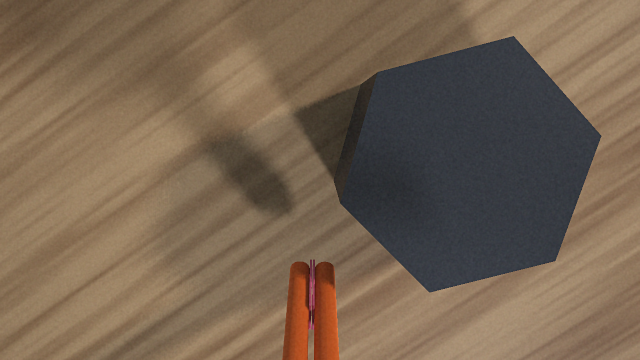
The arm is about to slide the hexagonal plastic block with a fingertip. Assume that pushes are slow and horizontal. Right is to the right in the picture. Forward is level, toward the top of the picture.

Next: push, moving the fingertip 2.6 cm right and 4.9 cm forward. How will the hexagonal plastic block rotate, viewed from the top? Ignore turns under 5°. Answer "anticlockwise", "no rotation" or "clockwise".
clockwise
